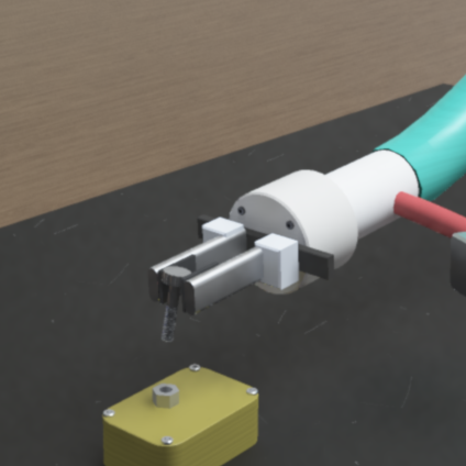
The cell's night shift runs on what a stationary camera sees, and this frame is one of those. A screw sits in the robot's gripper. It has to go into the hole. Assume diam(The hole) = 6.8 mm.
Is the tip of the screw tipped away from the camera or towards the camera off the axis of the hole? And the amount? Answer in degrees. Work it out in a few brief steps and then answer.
If it were straight, the screw would be seen about 64° from end-on
It's seen about 68° from end-on
Its rear end leans 68 - 64 = 4° away from the camera, so its tip points towards the camera
So: 4 deg towards
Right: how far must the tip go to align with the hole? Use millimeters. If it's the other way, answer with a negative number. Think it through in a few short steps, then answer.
Tip at (167, 339), hole at (165, 389)
Gap along the axis ≈ 28.2 mm
Pushed straight in, it lands at (167, 389)
Its miss has a component of 1.6 px right
Scale that way ≈ 1.94 px/mm
Offset = 1.6 / 1.94 = 0.8 mm
So: -0.8
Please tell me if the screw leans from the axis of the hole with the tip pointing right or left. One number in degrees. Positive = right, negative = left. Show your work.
Tip at (167, 339)
30 mm back along its center line: (175, 284)
If it were straight, that would be at (166, 285)
The difference has a component of 8.5 px right
At about 1.99 px/mm, that's 8.5 / 1.99 = 4.3 mm
Its rear end leans asin(4.3 / 30) = 8° that way, so its tip points left
So: -8
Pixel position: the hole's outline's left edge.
(159, 389)
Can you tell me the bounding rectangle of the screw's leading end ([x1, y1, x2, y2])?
[161, 337, 172, 341]
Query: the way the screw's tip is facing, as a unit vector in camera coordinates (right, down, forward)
[-0.15, 0.96, 0.24]
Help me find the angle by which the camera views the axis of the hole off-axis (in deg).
62
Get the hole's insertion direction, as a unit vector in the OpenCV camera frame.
[-0.01, 0.95, 0.31]
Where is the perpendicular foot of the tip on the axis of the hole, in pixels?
(165, 340)
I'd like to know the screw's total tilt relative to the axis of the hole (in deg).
9
